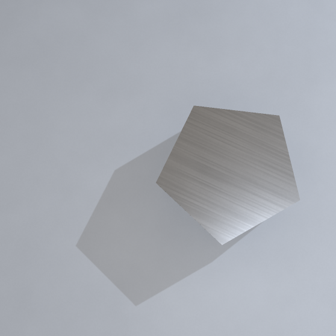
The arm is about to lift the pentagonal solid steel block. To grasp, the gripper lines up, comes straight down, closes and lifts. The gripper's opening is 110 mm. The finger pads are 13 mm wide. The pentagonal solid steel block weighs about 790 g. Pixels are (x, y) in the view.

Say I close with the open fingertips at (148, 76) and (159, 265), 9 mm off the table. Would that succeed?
No
